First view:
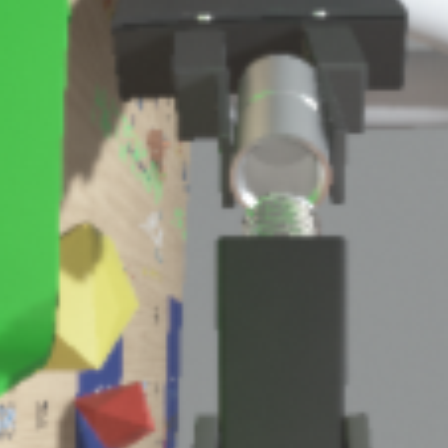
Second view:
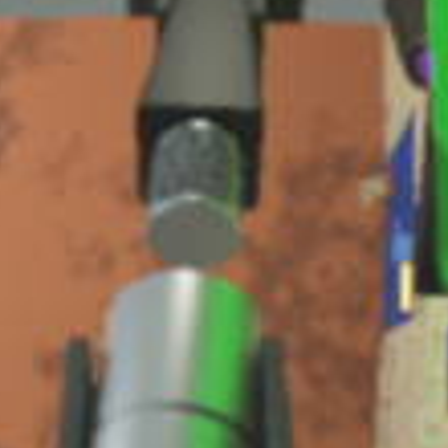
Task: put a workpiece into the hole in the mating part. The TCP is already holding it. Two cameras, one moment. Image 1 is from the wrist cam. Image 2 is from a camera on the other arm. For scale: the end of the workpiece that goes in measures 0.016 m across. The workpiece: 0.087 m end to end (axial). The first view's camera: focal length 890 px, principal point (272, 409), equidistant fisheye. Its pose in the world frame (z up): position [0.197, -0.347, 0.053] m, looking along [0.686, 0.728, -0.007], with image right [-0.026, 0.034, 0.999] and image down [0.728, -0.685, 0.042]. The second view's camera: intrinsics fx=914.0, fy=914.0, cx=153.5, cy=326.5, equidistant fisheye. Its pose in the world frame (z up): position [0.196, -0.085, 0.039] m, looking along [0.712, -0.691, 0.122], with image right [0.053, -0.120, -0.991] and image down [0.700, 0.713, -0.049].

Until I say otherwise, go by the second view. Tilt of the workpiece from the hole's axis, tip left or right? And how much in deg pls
0°
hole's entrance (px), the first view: (280, 178)
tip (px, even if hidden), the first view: (281, 225)
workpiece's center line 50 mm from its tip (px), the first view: (282, 393)
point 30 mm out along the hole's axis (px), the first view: (280, 252)
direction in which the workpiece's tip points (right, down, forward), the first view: [0.00, -0.68, 0.73]
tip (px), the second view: (191, 237)
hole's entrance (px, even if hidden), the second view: (183, 327)
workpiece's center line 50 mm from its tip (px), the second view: (206, 79)
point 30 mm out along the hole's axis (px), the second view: (195, 199)
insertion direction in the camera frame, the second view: [-0.09, 0.71, -0.69]
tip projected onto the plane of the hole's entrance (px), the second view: (183, 327)
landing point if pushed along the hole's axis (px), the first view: (280, 178)

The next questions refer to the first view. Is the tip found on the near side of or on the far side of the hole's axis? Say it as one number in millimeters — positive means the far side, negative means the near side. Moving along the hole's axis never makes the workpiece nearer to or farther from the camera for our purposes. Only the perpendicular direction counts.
-0.1
